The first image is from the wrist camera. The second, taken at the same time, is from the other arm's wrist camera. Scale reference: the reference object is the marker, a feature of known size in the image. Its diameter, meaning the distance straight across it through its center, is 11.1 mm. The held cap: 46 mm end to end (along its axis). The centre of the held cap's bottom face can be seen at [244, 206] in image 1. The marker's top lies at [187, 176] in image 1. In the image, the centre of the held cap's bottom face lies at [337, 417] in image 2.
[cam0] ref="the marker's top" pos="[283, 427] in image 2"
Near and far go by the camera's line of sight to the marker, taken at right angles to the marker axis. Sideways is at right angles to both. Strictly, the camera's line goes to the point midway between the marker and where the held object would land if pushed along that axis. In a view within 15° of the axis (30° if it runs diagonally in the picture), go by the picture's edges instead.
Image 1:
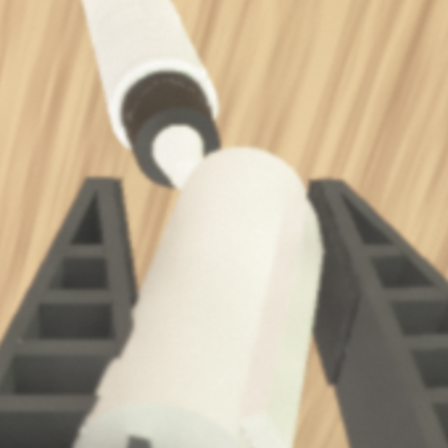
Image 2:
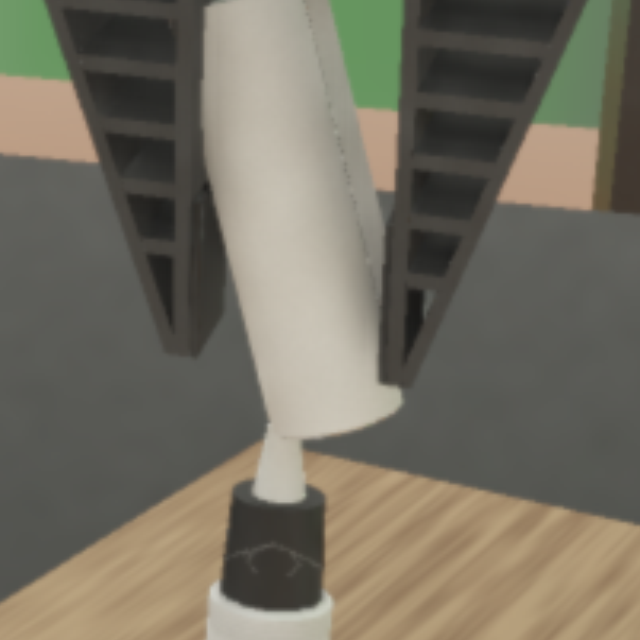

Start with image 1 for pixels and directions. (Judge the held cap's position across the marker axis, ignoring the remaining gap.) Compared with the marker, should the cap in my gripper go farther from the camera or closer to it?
It should go closer to the camera.
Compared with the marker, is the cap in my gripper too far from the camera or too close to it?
It's too far from the camera.
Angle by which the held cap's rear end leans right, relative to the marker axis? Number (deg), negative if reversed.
-17
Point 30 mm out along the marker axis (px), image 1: [238, 326]
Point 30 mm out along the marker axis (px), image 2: [305, 151]
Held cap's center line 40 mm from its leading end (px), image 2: [245, 47]
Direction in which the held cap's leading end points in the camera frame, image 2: [0.25, 0.96, 0.11]
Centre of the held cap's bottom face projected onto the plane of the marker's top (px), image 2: [335, 442]
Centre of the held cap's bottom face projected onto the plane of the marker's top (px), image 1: [239, 194]
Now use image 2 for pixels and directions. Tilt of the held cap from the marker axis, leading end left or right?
Right
